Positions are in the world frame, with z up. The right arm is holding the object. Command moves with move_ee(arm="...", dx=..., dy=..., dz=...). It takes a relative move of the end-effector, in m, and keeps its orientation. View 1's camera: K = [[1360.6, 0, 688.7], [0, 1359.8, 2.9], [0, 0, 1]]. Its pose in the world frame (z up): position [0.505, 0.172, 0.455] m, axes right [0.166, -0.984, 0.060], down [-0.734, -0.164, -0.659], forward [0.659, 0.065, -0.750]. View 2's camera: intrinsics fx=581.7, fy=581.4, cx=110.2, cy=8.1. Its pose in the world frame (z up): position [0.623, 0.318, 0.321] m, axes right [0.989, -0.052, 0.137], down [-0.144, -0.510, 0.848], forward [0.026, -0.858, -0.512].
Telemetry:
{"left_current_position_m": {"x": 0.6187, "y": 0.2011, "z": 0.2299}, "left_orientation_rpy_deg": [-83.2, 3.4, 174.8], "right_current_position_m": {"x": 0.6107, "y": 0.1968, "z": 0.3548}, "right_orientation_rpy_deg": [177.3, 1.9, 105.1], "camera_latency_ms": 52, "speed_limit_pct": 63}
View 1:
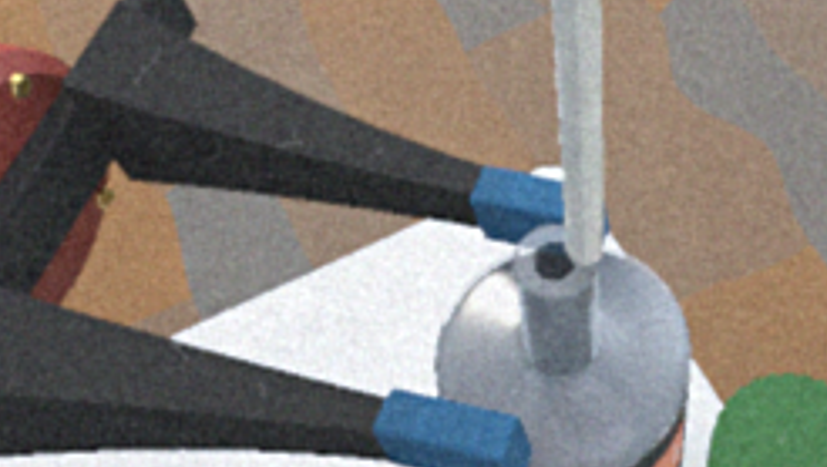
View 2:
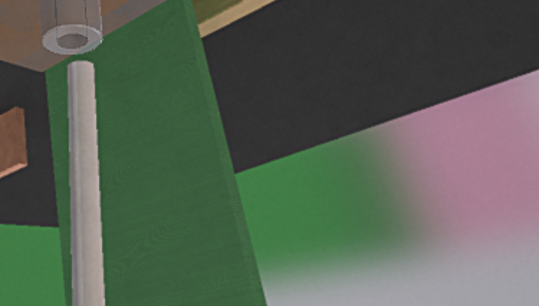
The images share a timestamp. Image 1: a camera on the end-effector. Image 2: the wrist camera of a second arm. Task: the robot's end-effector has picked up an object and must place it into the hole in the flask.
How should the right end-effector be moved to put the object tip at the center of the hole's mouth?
move_ee(arm="right", dx=-0.0010, dy=0.0049, dz=-0.0041)
